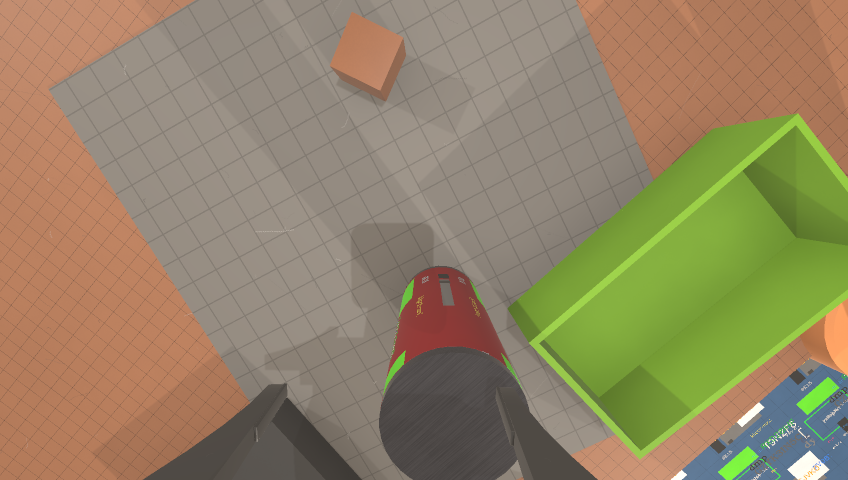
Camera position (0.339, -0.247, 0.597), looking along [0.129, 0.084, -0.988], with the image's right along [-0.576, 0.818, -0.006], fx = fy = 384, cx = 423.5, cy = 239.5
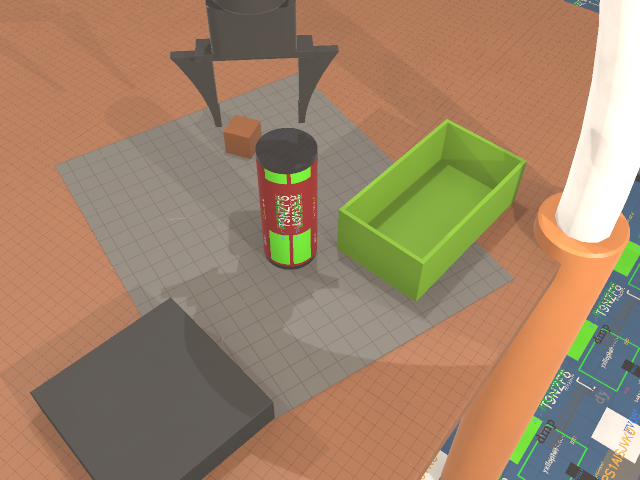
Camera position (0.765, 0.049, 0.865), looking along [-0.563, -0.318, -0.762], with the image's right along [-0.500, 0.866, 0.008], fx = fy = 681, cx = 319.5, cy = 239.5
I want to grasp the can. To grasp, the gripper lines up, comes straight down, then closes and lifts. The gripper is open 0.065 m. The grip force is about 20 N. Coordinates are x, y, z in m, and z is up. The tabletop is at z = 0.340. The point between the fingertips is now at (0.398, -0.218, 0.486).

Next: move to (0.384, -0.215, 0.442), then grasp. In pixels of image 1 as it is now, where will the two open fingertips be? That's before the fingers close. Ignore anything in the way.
(349, 312) and (504, 314)

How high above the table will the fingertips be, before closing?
0.102 m

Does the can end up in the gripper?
No.

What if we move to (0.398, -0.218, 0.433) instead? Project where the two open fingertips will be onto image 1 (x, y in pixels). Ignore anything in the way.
(329, 325) and (474, 328)

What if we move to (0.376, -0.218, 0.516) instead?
(290, 389) and (576, 393)
